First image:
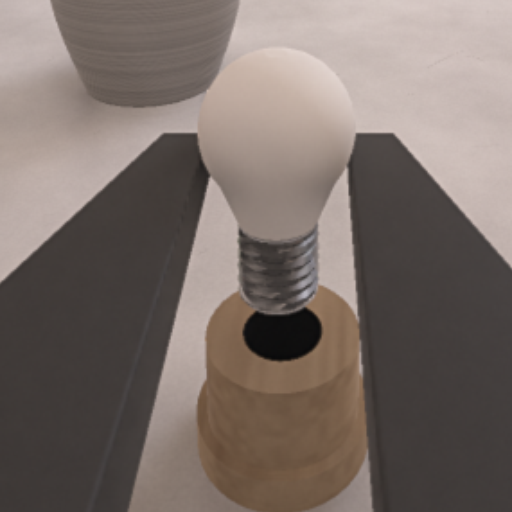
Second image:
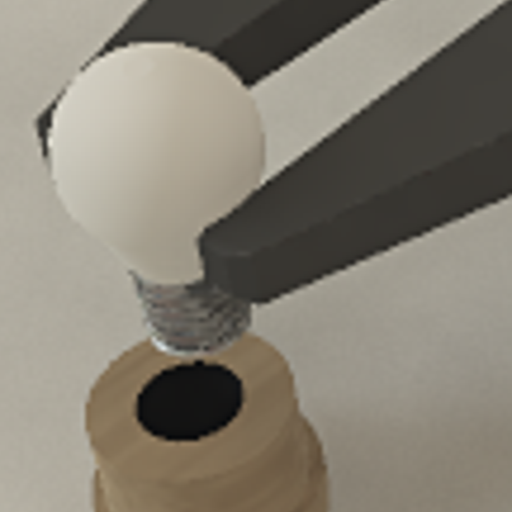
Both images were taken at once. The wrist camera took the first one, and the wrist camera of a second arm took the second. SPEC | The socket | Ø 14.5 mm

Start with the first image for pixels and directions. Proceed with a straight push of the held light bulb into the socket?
Not yet. Move the held light bulb 0.6 mm right and 4.0 mm away from the camera. Then slide it straight in.
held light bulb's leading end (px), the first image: (278, 288)
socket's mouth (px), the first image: (282, 330)
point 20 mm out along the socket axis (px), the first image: (281, 231)
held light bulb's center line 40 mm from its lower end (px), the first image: (276, 70)
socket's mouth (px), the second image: (189, 400)
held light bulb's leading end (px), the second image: (200, 322)
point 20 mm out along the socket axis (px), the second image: (163, 293)
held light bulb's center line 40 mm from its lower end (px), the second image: (142, 86)
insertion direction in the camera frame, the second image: [0.05, 0.75, 0.66]
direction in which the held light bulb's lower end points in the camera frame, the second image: [0.06, 0.74, 0.67]
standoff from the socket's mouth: 11.8 mm
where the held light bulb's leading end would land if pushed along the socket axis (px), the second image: (214, 384)
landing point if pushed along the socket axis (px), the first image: (279, 347)
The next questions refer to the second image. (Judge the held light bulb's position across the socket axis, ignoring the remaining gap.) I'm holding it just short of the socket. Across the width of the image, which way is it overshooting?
To the right.
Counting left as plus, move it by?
3.7 mm
